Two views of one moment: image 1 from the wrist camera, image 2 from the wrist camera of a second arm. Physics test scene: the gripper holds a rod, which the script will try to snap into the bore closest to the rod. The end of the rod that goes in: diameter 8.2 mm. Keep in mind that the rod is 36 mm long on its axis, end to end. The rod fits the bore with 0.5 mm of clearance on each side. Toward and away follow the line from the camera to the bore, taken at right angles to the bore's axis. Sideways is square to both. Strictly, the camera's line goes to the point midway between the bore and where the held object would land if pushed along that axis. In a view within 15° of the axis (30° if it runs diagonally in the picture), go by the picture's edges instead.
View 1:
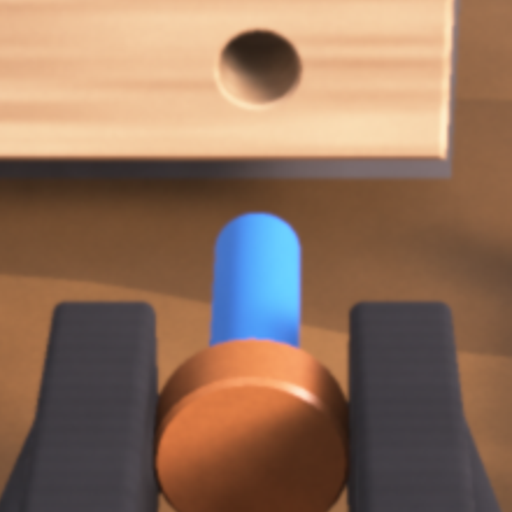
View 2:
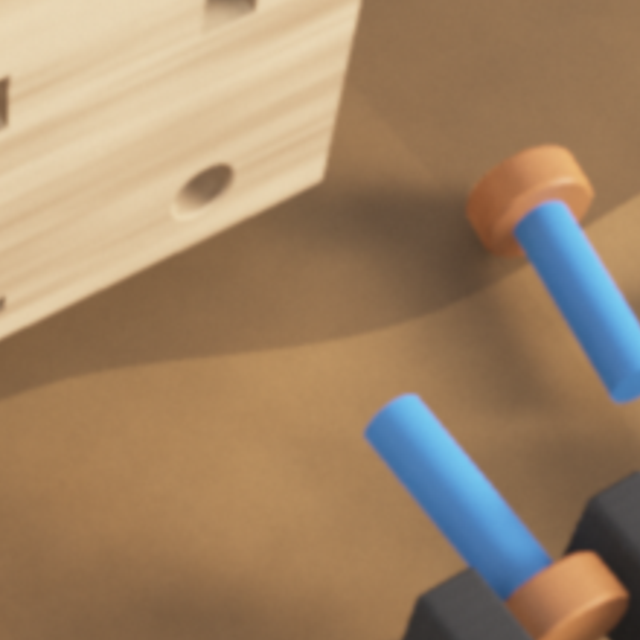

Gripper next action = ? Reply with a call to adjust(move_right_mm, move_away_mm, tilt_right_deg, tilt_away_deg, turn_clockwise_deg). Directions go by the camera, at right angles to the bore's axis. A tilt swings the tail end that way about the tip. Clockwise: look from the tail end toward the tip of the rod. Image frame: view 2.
adjust(-0.3, -0.3, 0, 0, 0)
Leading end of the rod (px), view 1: (257, 250)
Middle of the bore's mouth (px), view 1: (257, 69)
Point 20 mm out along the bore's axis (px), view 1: (255, 150)
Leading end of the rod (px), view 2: (390, 417)
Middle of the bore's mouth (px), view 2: (203, 191)
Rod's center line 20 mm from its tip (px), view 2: (488, 537)
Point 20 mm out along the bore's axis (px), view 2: (290, 298)
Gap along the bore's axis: 41.1 mm
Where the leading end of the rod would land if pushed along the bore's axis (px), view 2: (205, 191)
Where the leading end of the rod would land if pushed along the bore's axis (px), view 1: (261, 71)
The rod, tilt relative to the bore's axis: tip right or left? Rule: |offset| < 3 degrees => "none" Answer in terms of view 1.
none
